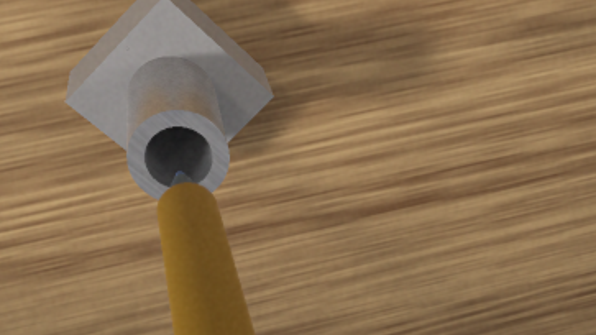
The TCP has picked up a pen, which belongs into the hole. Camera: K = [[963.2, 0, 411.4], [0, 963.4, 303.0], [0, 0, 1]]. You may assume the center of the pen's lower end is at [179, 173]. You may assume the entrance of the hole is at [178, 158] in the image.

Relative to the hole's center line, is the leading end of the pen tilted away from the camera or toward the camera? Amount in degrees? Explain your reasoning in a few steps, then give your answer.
Leading end at [179, 173]
50 mm back along its center line: [205, 295]
If it were straight, that would be at [195, 314]
The difference has a component of 17.7 px toward the camera
At about 6.2 px/mm, that's 17.7 / 6.2 = 2.9 mm
Its tail end leans asin(2.9 / 50) = 3° that way, so its leading end points away from the camera
So: away, 3°
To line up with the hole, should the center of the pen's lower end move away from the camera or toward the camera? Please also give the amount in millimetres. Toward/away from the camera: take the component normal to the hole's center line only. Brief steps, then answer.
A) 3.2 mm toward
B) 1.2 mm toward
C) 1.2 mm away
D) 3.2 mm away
Leading end at [179, 173], hole at [178, 158]
Gap along the axis ≈ 14.9 mm
Pushed straight in, it lands at [176, 143]
Its miss has a component of 15.3 px toward the camera
Scale that way ≈ 4.82 px/mm
Offset = 15.3 / 4.82 = 3.2 mm
So: D
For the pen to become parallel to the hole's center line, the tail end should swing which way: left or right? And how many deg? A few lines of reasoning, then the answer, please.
Leading end at [179, 173]
50 mm back along its center line: [205, 295]
If it were straight, that would be at [195, 314]
The difference has a component of 12.2 px right
At about 7.38 px/mm, that's 12.2 / 7.38 = 1.7 mm
Its tail end leans asin(1.7 / 50) = 2° that way, so its leading end points left
So: left, 2°
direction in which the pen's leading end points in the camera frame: [-0.28, -0.45, 0.85]
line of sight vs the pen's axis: 20°
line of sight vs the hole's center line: 22°
